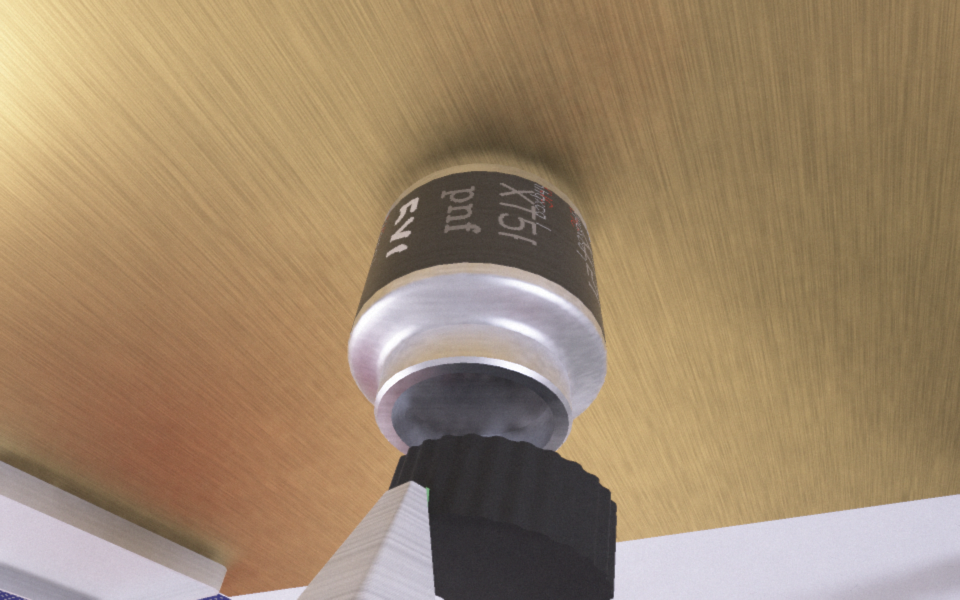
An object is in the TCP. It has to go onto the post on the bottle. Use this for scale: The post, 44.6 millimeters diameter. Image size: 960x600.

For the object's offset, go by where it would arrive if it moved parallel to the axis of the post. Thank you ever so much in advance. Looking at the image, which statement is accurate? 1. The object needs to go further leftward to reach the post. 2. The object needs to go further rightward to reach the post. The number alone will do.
1
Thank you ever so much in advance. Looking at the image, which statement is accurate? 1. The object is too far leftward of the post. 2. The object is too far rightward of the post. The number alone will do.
2
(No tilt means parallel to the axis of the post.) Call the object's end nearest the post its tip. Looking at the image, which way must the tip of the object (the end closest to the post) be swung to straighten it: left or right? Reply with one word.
left
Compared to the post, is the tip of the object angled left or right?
Right.
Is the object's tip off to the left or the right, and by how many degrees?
The right, 9°
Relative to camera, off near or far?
Far
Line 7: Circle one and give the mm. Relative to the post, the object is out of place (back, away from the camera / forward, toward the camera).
Back, away from the camera, 13.6 mm
